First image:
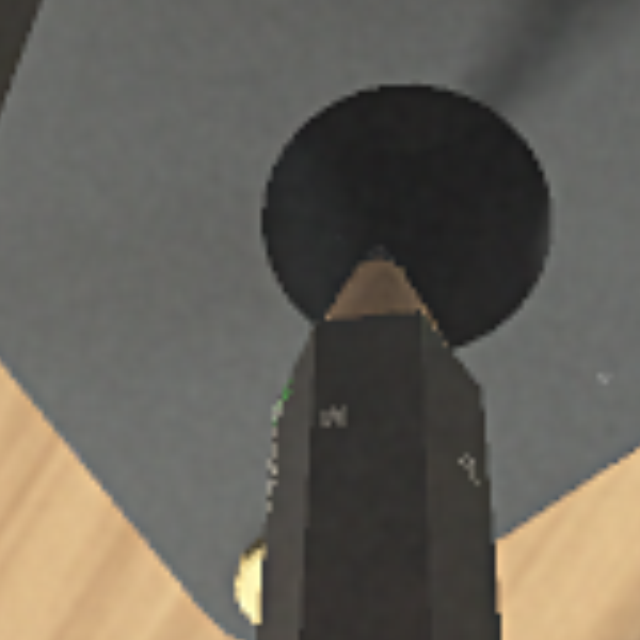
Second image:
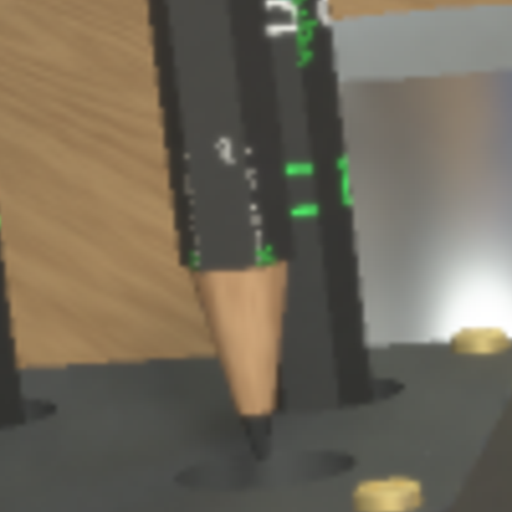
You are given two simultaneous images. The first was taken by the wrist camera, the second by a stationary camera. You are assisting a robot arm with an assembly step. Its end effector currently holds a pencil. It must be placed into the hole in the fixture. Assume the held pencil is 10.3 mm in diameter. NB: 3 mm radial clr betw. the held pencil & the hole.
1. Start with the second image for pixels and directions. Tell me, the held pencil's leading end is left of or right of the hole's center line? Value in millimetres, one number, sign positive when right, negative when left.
-0.3

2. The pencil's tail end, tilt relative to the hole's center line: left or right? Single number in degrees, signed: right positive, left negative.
0

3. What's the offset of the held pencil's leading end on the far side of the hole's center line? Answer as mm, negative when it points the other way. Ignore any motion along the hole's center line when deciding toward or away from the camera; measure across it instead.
-2.0

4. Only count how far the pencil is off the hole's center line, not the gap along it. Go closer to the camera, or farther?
Farther.
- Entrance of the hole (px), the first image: x=407, y=221
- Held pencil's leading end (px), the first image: x=378, y=253
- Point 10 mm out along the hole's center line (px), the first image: x=409, y=297
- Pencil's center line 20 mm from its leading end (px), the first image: x=378, y=421
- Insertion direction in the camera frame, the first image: [0.02, -0.21, 0.98]
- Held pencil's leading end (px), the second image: x=261, y=459
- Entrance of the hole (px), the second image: x=266, y=469
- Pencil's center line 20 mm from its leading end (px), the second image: x=234, y=235
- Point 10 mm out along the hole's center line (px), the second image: x=252, y=359
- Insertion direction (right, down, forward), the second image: [0.06, 0.94, 0.33]
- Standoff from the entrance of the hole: 1.4 mm
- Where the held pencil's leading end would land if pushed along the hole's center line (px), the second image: x=263, y=474
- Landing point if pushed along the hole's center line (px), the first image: x=378, y=243

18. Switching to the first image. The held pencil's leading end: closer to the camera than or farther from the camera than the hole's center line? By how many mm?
1.3 mm farther
